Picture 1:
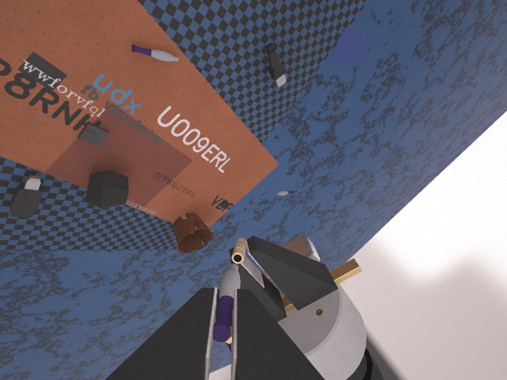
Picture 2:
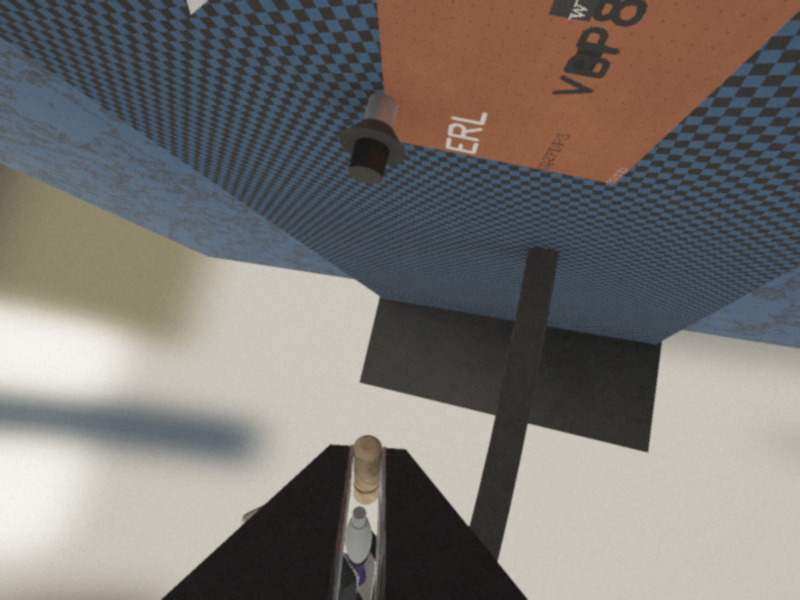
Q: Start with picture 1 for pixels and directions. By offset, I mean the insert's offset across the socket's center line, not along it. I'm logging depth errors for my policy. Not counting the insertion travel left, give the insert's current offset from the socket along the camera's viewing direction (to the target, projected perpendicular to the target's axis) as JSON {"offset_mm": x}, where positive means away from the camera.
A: {"offset_mm": -3.3}

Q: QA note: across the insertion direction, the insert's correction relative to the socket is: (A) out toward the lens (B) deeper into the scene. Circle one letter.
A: B

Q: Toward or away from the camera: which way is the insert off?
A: Toward the camera

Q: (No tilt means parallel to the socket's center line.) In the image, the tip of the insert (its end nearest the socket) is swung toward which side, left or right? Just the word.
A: left

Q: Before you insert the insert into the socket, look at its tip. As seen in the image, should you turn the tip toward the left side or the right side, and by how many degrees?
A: The right side, 2 degrees
